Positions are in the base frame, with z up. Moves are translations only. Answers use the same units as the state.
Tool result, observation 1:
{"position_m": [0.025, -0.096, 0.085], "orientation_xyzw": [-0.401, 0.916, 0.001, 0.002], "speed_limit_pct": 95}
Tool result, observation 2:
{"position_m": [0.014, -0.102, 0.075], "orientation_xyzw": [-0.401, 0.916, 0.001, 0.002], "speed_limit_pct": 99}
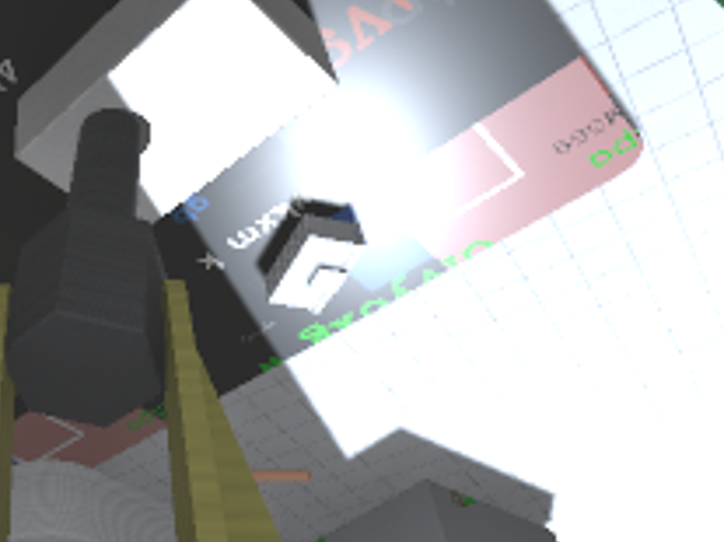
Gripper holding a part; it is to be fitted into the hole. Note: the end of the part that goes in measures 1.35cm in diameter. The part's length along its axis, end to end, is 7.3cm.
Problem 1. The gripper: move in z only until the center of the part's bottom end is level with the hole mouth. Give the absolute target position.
[0.014, -0.102, 0.074]
